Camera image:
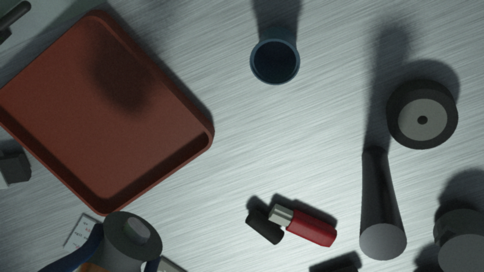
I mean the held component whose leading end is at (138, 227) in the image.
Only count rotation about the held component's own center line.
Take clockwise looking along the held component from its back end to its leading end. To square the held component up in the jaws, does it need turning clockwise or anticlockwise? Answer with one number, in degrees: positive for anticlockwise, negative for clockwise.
-28

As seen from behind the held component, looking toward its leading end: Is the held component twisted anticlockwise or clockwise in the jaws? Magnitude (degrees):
28° anticlockwise

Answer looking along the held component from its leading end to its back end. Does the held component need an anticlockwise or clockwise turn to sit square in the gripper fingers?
Anticlockwise

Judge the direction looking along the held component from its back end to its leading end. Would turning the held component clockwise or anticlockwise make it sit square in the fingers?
Clockwise
